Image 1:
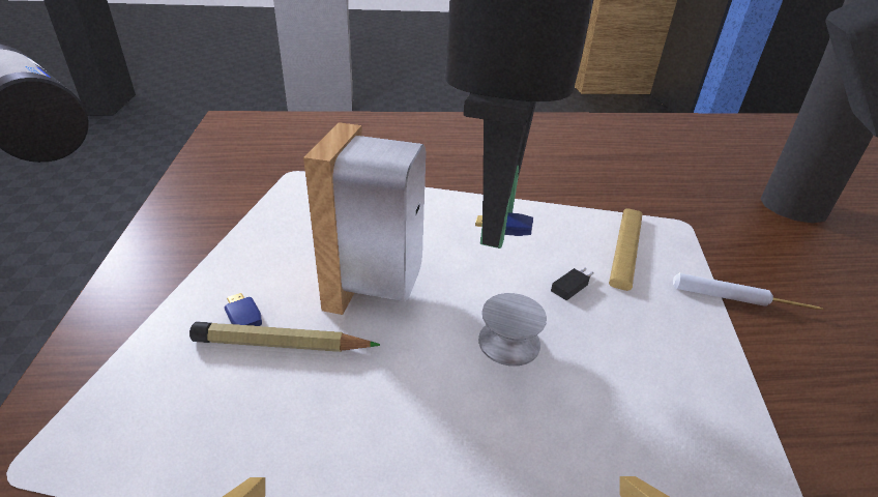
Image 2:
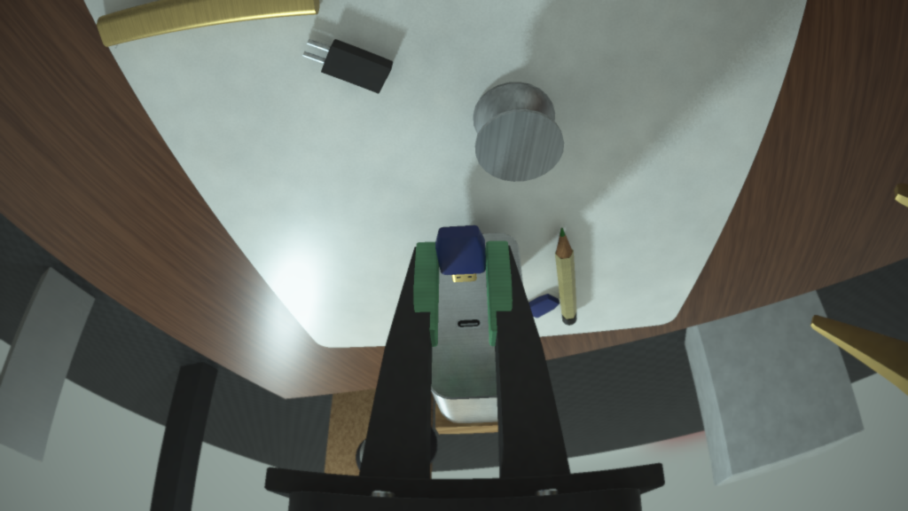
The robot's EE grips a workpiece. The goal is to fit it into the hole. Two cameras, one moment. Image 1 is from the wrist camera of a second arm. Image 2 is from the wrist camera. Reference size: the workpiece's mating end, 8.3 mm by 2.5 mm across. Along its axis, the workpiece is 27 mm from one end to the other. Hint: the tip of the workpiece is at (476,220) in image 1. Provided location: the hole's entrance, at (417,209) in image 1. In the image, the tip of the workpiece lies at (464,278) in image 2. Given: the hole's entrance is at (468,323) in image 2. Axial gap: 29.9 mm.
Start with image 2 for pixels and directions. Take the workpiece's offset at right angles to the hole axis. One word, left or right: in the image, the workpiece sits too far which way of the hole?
right

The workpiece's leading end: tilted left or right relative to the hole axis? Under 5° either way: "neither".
neither

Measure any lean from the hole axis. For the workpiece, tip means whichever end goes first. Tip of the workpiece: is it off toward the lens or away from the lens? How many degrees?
Away from the lens, 4°
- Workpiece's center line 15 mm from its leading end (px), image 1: (507,223)
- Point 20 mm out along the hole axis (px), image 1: (457,215)
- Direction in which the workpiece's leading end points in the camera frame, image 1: [-0.97, -0.11, 0.20]
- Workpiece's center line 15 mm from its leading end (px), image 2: (461,254)
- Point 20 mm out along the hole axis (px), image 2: (464,296)
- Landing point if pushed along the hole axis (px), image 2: (471,321)
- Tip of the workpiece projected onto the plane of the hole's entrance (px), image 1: (417,211)
